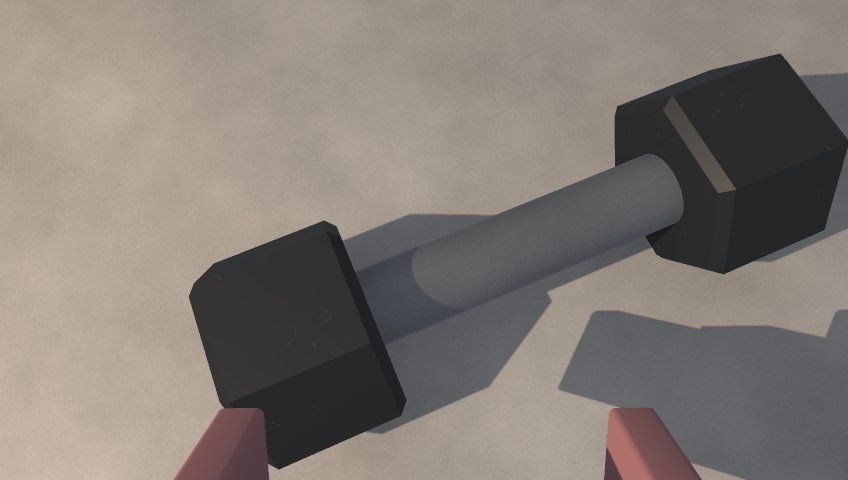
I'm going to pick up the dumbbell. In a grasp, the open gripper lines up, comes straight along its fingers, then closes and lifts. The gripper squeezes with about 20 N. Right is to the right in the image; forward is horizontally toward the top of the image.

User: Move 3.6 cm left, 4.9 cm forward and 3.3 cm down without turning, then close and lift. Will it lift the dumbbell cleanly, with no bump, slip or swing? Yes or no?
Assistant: No

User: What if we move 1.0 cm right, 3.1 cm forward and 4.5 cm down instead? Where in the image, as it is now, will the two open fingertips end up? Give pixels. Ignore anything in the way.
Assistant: (357, 340) and (586, 339)

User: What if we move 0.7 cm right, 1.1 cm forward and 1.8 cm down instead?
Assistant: (327, 406) and (611, 405)

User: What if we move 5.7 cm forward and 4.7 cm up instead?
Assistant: (224, 45) and (644, 40)

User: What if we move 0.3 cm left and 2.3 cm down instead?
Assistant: (284, 459) and (563, 459)
